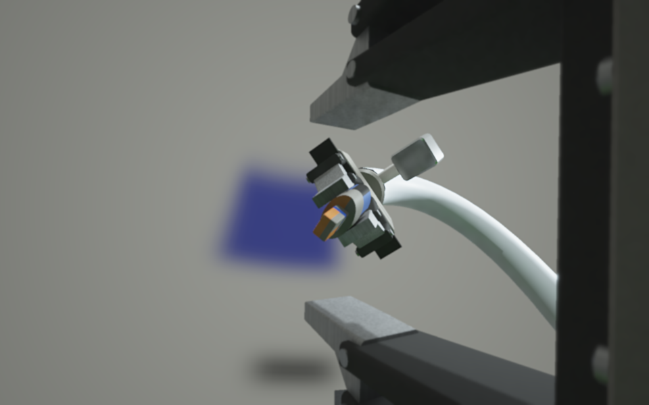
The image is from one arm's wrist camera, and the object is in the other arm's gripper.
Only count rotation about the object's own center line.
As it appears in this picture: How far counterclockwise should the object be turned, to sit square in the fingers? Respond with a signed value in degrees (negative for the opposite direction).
-21.0

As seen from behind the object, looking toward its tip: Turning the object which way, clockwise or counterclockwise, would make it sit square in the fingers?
counterclockwise

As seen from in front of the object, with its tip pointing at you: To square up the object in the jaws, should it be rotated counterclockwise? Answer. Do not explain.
no
